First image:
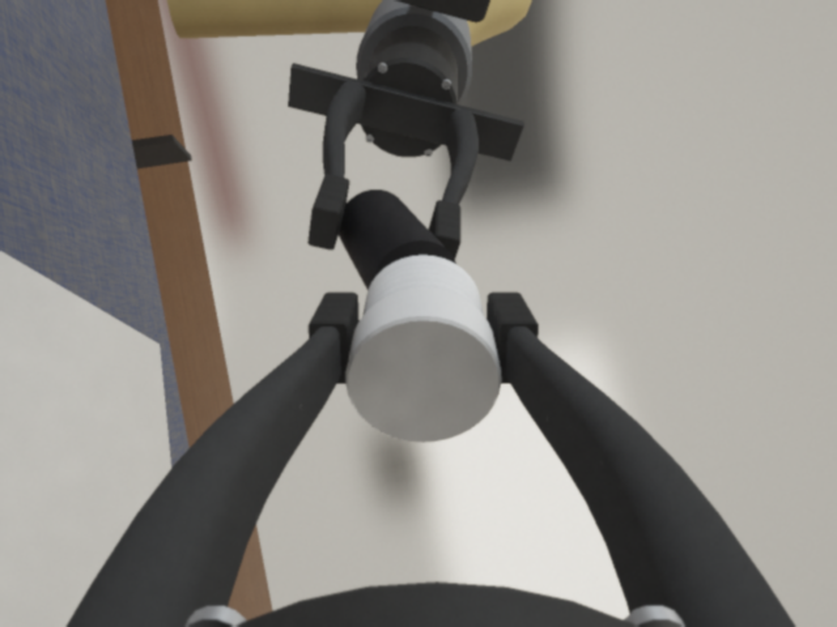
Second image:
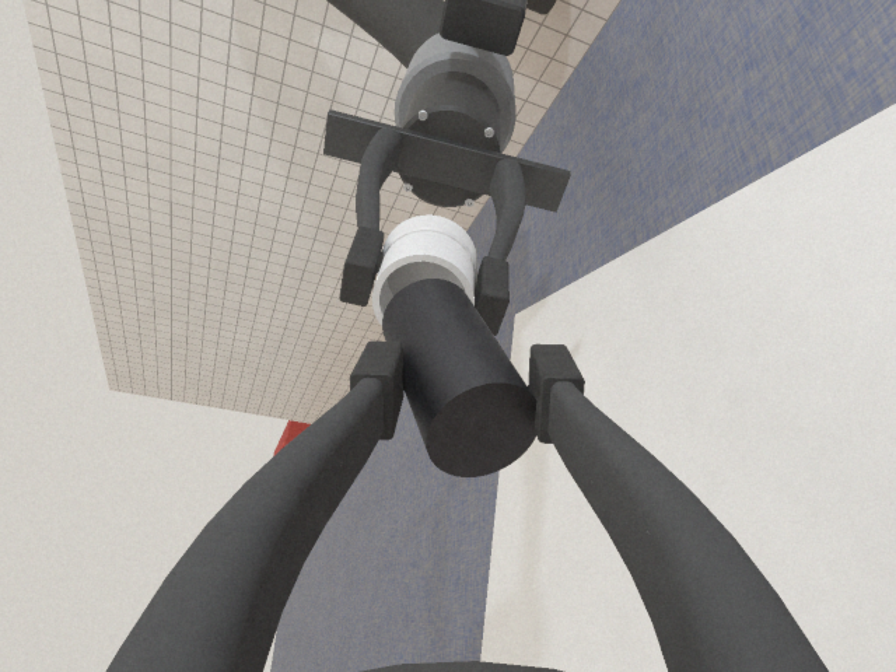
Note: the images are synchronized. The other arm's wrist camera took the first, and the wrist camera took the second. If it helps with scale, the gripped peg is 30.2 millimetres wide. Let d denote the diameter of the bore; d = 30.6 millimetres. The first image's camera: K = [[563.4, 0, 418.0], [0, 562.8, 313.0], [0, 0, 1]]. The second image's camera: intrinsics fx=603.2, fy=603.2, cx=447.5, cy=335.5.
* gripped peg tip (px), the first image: (415, 283)
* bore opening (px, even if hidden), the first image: (422, 308)
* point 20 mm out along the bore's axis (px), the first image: (422, 280)
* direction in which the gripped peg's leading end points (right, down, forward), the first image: [0.31, 0.47, -0.83]
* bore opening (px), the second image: (423, 302)
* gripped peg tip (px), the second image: (427, 320)
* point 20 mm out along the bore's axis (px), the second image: (419, 329)
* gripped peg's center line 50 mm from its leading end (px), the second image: (476, 416)
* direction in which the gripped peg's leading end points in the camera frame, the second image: [-0.28, -0.52, 0.81]
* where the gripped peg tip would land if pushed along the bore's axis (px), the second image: (430, 300)
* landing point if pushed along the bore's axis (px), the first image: (415, 305)

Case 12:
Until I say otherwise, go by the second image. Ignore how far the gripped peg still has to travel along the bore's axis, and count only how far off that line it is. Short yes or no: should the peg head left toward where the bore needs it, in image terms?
Yes

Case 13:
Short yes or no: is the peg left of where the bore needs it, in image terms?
No

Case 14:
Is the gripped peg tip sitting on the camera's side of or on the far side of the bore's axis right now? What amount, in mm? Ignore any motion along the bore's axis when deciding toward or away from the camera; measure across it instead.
camera's side, 1.0 mm

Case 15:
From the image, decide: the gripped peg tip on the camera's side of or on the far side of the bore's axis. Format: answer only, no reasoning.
camera's side

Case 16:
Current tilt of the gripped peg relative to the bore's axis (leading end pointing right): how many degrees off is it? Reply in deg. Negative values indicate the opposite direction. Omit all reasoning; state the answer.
-18

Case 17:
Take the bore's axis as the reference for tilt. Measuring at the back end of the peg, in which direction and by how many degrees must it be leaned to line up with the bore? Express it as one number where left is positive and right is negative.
+18°

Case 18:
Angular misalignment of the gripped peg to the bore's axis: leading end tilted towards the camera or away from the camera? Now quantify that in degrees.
towards, 1°

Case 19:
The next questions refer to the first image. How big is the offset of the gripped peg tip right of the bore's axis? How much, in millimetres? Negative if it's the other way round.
-2.3

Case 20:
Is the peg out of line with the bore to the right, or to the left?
left
